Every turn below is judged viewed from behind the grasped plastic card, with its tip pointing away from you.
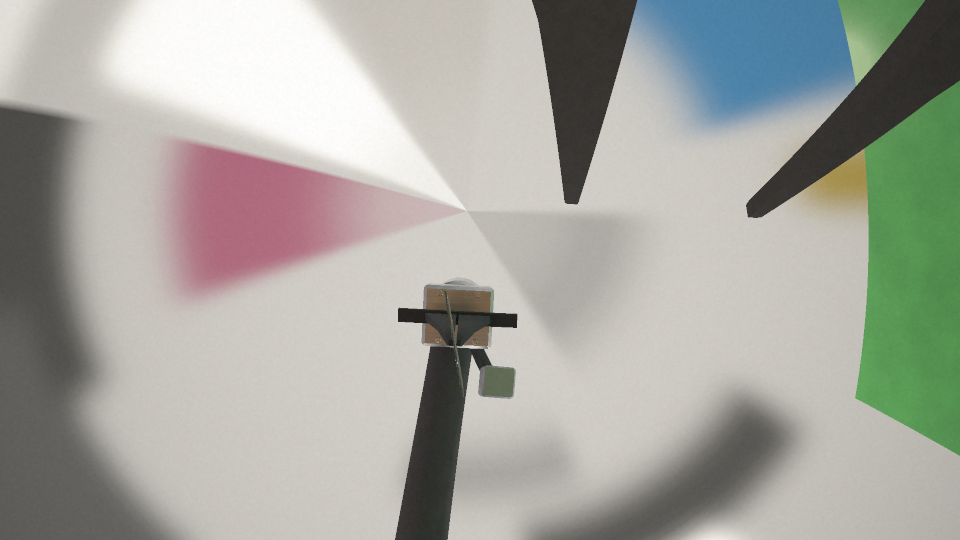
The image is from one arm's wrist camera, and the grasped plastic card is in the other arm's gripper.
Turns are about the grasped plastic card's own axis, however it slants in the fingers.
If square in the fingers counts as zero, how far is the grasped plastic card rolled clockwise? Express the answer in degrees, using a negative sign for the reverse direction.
12.3

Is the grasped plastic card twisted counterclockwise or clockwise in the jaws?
clockwise
